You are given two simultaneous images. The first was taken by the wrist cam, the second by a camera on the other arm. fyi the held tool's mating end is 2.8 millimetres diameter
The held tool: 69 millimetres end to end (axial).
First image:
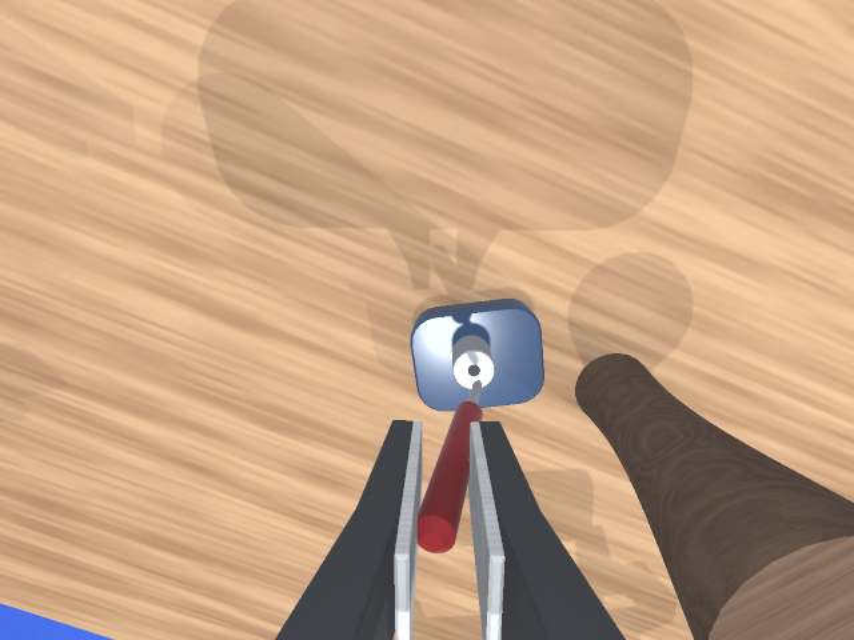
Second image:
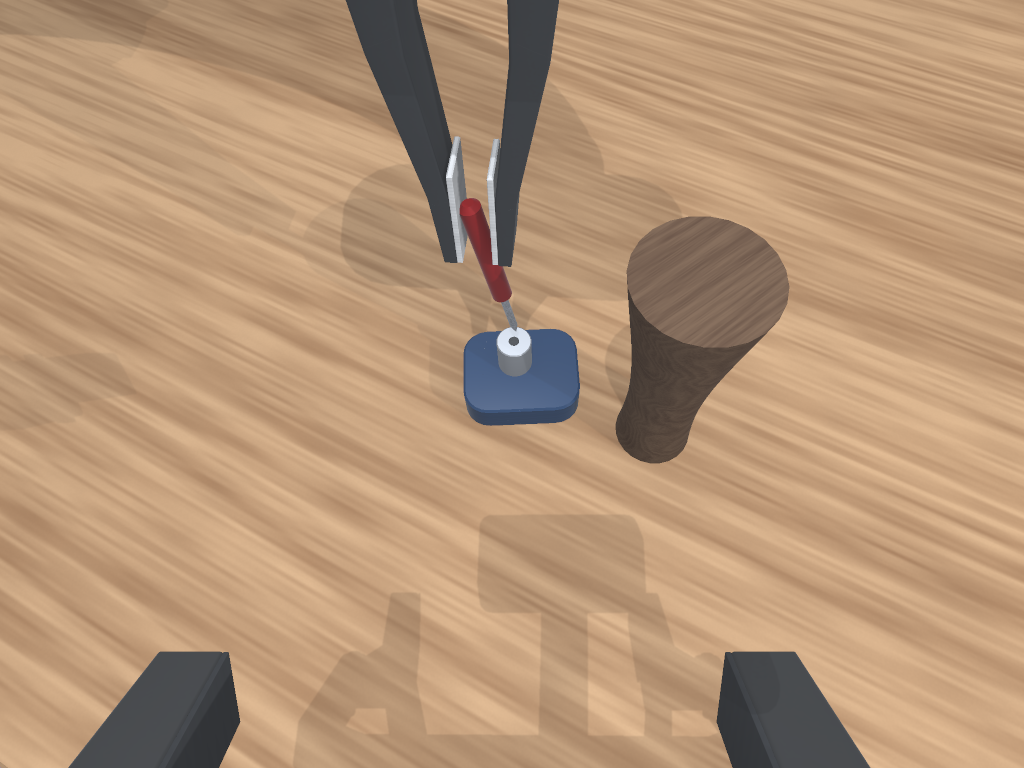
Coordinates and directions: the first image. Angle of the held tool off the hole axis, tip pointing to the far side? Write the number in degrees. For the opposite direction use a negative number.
3.2
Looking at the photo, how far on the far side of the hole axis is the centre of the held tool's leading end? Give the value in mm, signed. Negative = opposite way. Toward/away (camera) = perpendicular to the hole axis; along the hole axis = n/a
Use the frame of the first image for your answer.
0.2
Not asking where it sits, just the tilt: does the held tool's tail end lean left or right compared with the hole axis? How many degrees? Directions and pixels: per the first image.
9.9° left
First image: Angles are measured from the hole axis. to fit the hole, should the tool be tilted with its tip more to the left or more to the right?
left
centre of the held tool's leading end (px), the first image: [478, 380]
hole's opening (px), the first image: [473, 370]
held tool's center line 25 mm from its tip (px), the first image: [468, 416]
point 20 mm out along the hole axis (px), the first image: [478, 397]
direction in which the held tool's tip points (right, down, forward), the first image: [0.20, -0.25, 0.95]
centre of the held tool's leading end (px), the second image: [516, 331]
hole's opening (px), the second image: [513, 341]
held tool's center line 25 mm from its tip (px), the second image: [501, 291]
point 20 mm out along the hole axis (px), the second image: [512, 312]
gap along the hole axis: 7.6 mm
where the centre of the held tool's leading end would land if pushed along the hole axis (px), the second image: [516, 341]
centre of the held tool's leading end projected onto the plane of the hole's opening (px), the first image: [477, 370]
